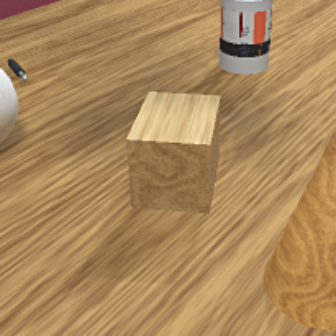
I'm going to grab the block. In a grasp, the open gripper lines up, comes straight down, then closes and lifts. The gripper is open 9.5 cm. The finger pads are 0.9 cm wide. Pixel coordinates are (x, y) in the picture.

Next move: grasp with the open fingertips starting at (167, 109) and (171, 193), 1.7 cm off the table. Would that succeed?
Yes
